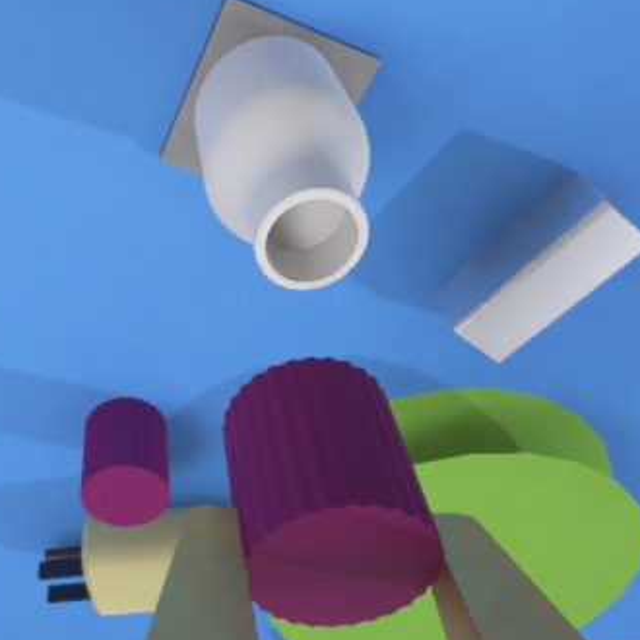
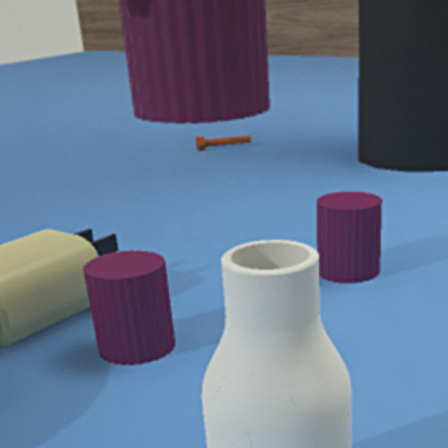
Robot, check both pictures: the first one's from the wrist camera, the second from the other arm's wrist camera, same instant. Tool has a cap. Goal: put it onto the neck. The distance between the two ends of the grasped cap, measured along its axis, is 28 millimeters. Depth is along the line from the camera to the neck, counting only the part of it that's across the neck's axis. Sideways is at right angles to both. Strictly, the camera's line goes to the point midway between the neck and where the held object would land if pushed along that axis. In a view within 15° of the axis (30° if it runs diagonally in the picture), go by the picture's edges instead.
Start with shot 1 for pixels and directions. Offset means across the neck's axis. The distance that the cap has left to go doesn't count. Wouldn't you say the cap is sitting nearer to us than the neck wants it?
No
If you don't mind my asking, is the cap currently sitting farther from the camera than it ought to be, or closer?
farther
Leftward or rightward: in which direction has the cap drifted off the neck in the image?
Leftward
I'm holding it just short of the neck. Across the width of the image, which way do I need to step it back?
To the right.
